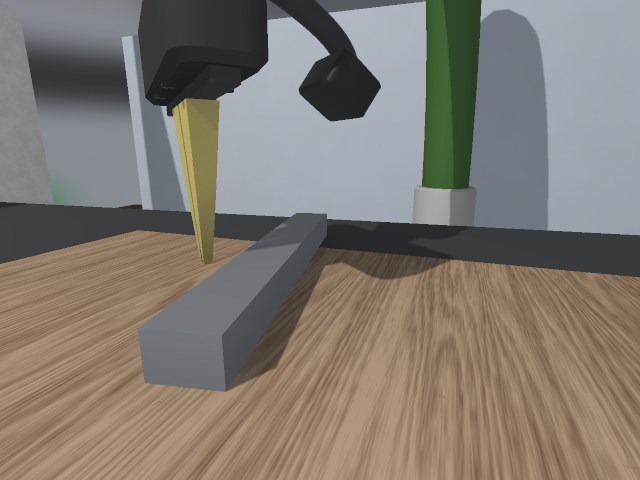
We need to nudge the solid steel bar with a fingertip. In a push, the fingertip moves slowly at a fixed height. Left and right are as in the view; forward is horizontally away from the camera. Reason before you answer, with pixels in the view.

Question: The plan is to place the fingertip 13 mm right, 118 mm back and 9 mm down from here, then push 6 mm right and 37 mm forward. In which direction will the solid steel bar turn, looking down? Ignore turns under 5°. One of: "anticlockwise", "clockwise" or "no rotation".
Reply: Center of mass: [278, 258]
Path: [100, 460] to [188, 363]
The line of the push goes through the center of mass.
That leaves almost no lever to turn it.
Answer: no rotation
